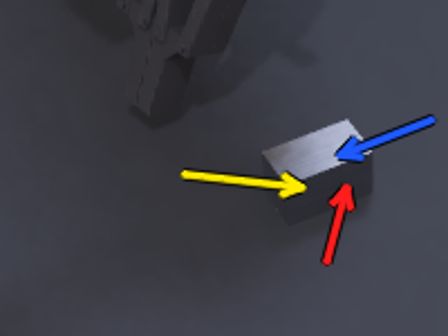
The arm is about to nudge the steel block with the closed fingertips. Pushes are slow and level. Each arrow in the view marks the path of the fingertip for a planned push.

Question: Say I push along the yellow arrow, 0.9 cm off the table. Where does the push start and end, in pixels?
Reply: From (184, 174) to (301, 187)

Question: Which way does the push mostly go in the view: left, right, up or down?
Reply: right

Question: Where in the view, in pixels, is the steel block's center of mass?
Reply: (318, 172)

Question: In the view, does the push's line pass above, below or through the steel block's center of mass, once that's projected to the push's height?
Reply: Below it

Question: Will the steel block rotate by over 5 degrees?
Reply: Yes
